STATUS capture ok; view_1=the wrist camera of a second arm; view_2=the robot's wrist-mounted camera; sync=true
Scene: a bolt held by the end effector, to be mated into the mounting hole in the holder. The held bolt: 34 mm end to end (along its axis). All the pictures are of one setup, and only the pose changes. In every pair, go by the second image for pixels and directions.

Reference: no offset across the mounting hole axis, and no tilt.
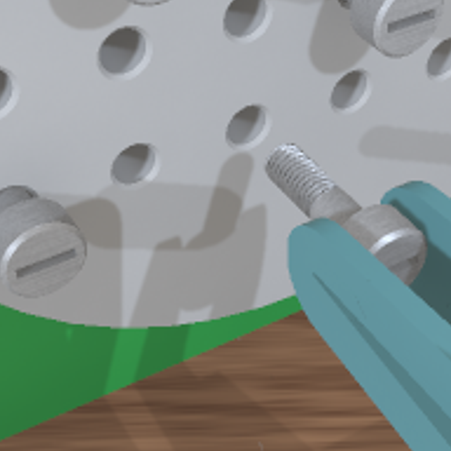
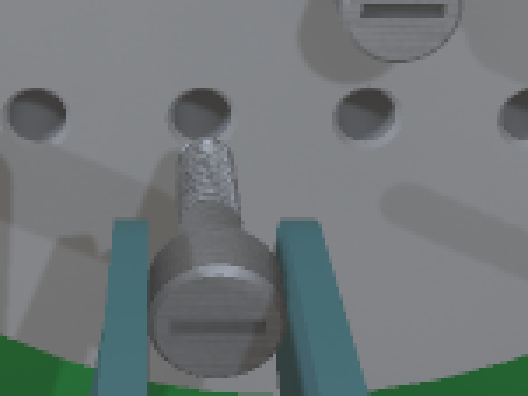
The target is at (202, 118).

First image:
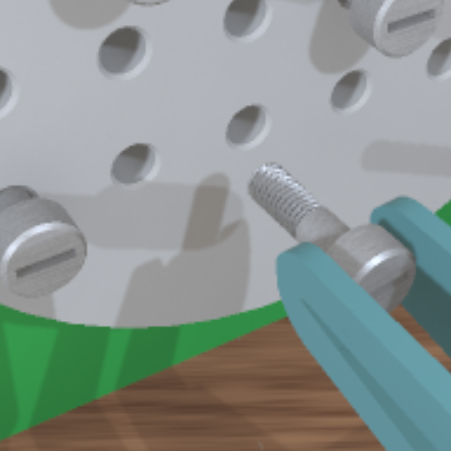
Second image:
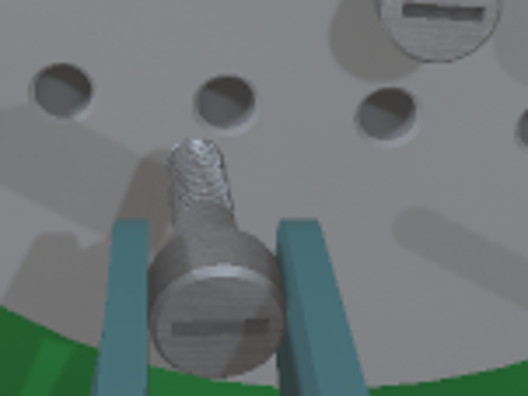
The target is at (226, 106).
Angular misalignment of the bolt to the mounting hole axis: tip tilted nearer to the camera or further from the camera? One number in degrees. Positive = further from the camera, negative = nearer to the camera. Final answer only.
0
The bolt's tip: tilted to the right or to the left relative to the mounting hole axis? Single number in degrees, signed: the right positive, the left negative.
-3

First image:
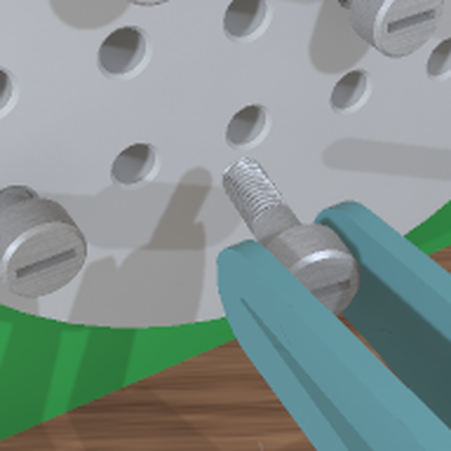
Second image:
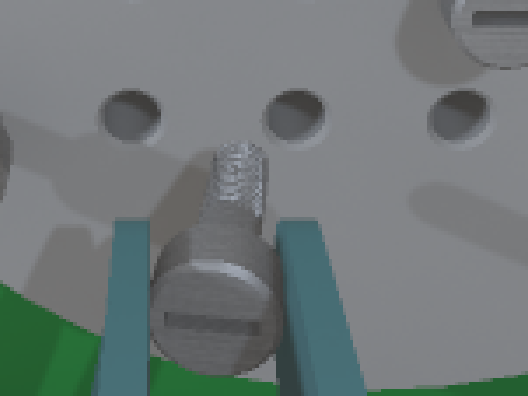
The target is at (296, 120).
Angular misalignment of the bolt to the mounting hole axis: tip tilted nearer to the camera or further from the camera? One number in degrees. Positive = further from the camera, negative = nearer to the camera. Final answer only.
4
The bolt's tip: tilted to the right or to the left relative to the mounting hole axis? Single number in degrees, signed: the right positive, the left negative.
8

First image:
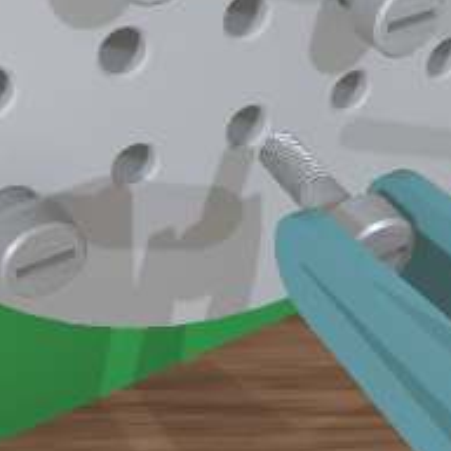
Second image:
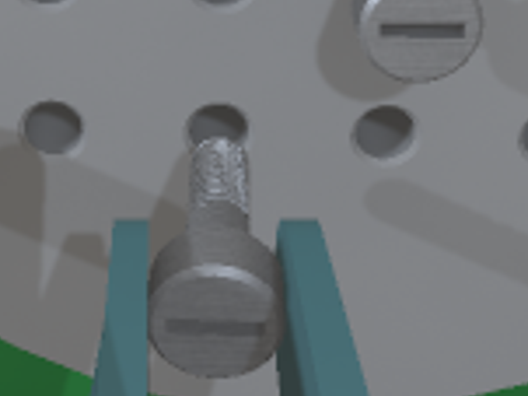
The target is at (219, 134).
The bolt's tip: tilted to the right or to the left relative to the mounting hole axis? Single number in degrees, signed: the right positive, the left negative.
2

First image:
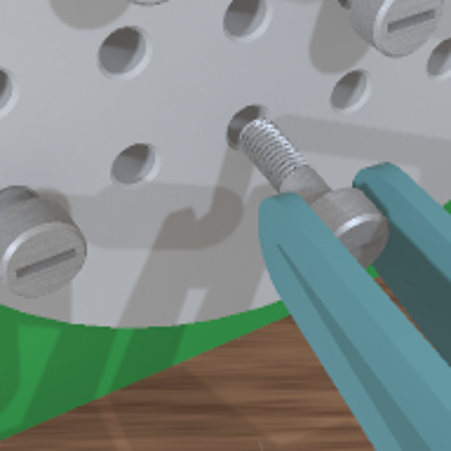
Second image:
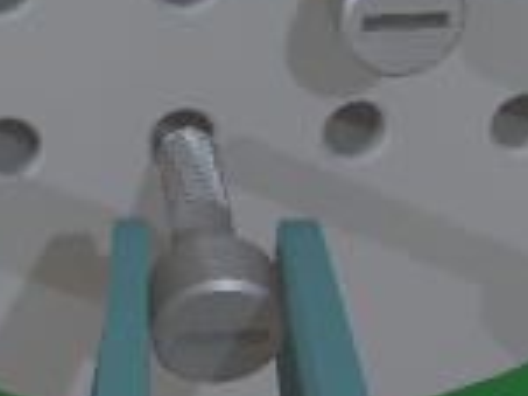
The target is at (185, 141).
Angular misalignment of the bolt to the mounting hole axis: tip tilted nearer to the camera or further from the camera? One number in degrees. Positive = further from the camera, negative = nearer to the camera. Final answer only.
-5
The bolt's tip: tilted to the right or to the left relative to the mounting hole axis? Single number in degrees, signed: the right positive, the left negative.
2

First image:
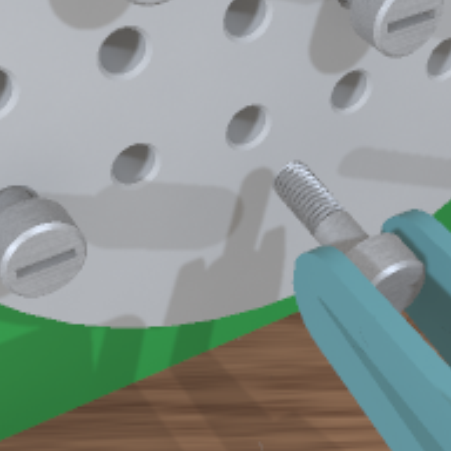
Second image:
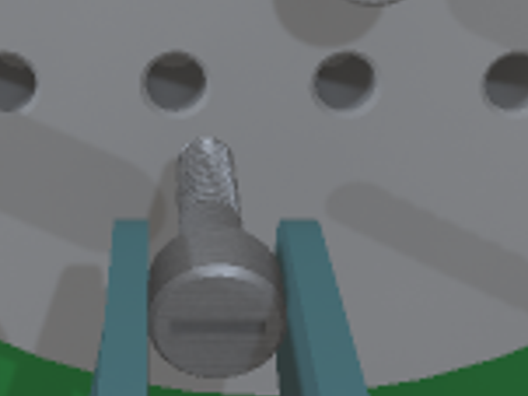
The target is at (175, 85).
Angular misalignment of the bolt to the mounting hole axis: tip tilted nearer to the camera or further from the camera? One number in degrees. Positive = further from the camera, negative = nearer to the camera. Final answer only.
-6
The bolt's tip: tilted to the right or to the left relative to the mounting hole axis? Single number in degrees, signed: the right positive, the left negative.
0
